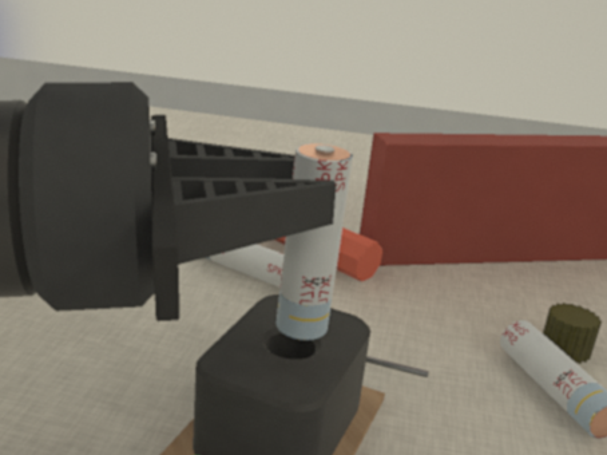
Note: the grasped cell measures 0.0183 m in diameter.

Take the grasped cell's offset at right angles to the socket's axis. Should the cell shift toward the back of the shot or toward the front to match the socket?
Toward the back
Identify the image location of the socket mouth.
(291, 342)
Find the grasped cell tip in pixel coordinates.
(301, 326)
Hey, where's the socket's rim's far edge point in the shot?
(293, 328)
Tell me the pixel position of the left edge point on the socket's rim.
(266, 339)
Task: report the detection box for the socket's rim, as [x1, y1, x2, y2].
[266, 328, 316, 356]
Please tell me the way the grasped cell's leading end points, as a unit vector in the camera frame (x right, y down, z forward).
[-0.08, 0.91, 0.41]
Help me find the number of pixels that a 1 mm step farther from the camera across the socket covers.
1.4
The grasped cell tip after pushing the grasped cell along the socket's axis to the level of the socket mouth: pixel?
(297, 361)
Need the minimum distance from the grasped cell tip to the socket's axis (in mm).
13 mm
